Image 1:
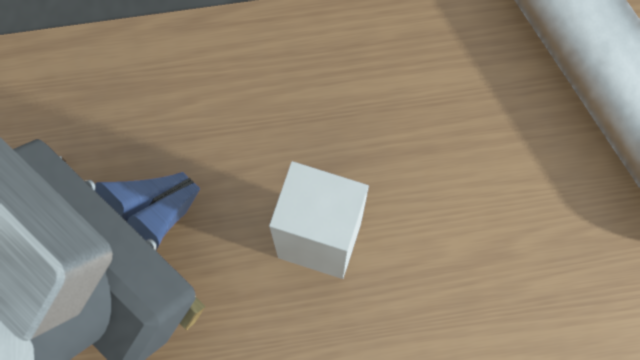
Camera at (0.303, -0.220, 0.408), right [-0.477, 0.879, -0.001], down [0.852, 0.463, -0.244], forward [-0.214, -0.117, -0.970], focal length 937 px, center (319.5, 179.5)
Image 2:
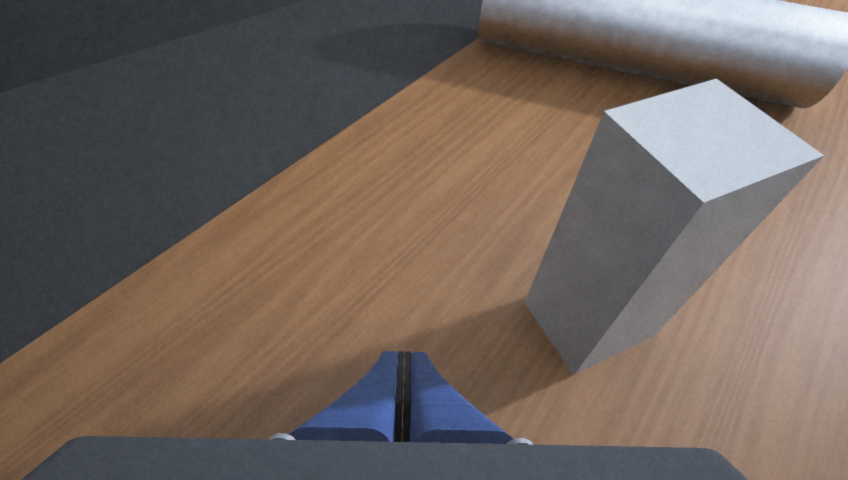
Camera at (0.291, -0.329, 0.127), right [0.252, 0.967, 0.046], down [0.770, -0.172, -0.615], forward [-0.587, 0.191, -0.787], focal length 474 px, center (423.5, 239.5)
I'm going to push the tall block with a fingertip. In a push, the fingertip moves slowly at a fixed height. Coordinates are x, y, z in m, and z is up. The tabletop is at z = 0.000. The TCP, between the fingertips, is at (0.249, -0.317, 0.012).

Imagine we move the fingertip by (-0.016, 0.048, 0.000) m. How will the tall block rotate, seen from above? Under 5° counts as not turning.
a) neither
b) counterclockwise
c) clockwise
c

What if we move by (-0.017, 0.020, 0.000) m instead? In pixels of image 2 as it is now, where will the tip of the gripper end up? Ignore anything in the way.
(461, 308)

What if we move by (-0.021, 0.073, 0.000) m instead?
(624, 264)
